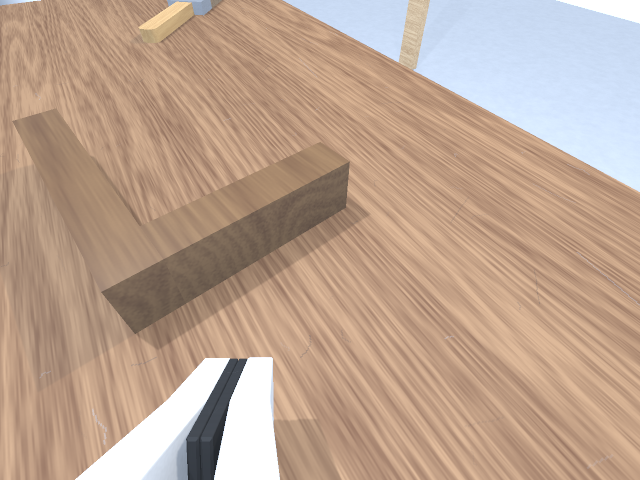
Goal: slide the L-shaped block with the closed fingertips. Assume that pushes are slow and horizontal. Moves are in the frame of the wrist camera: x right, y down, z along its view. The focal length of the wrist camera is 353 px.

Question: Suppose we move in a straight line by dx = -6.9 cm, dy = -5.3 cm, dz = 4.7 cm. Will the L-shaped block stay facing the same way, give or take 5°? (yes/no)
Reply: no

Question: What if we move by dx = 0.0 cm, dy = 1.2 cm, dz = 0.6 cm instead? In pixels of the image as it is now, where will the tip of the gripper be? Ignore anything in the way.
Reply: [244, 419]

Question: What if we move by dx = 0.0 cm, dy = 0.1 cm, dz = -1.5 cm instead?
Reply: [225, 418]
